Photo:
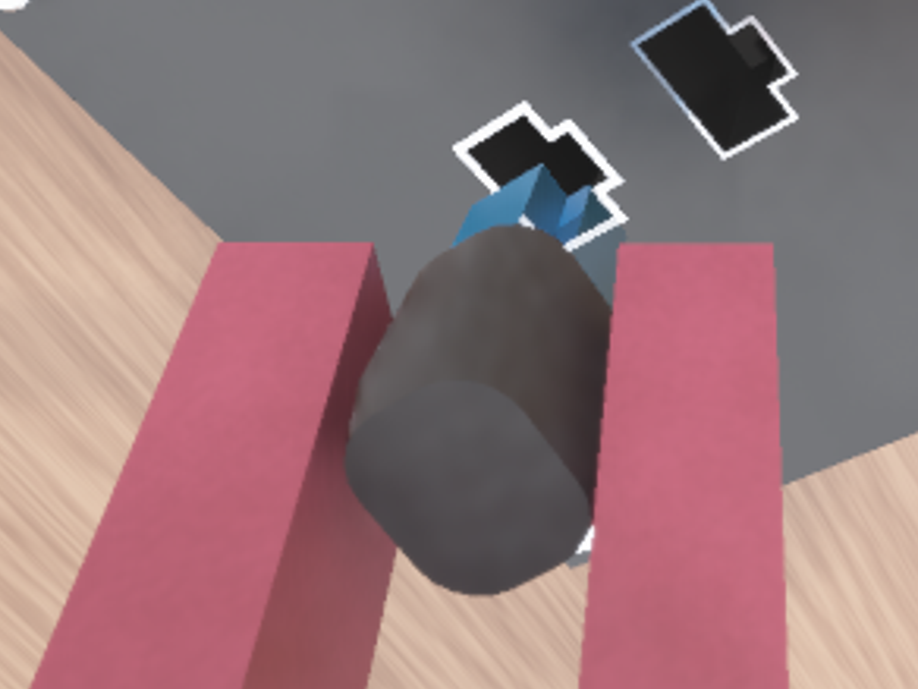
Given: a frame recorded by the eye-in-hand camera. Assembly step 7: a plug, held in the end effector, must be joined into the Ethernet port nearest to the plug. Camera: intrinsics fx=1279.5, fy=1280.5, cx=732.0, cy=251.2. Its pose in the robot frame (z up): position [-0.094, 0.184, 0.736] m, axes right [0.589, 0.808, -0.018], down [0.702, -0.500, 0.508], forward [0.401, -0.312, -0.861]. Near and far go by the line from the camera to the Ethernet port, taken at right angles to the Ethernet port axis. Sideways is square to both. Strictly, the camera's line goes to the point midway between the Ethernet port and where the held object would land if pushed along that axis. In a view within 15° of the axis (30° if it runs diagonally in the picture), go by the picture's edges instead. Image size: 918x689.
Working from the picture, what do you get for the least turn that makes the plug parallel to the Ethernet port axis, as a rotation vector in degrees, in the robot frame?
[16, 5, 1]
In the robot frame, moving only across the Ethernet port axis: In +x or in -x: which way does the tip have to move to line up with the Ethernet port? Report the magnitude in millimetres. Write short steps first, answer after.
Move right ≈ -2.9 mm, along [0.89, 0.46, 0.08]
Move away from the camera ≈ 5.1 mm, along [0.46, -0.87, -0.16]
x: -2.9 × 0.89 + 5.1 × 0.46 = -0.2 mm
=> 0.2 mm -x
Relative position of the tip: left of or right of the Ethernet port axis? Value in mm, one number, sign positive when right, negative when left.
2.9
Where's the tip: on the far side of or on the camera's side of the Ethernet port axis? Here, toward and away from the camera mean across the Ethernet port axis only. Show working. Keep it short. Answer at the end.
Tip at [550, 242], Ethernet port at [540, 183]
Gap along the axis ≈ 12.7 mm
Pushed straight in, it lands at [591, 156]
Its miss has a component of 46.7 px towards the camera
Scale that way ≈ 9.21 px/mm
Offset = 46.7 / 9.21 = 5.1 mm
=> camera's side
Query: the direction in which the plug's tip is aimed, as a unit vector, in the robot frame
[0.09, -0.09, -0.99]
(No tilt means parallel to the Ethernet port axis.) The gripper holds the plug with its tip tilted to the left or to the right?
The tip is tilted to the left.
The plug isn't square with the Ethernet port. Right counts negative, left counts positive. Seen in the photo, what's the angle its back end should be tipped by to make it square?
2°
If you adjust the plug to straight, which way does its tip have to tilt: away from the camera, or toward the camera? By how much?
Toward the camera, 16 degrees
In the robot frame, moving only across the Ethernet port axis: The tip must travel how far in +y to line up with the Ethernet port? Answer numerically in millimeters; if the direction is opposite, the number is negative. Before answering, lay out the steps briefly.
Move right ≈ -2.9 mm, along [0.89, 0.46, 0.08]
Move away from the camera ≈ 5.1 mm, along [0.46, -0.87, -0.16]
y: -2.9 × 0.46 + 5.1 × -0.87 = -5.8 mm
=> -5.8
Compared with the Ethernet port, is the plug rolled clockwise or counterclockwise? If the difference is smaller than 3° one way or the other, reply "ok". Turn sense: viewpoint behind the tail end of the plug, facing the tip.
clockwise
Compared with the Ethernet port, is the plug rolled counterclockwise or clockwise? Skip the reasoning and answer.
clockwise
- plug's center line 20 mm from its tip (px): [510, 363]
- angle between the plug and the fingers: 20°
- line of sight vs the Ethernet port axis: 38°
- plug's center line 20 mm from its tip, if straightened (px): [467, 420]
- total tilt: 16°
